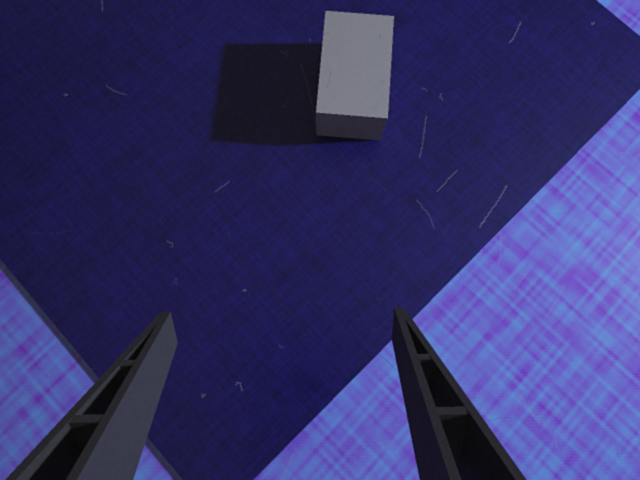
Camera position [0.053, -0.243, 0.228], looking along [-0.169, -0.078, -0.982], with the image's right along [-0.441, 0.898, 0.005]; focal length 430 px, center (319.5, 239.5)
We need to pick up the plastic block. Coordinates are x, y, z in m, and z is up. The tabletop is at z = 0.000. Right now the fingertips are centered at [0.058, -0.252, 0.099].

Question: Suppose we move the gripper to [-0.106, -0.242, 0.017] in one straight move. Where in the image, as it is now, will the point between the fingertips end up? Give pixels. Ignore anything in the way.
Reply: [449, 55]

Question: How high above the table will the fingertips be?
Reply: 0.017 m

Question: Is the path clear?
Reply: No
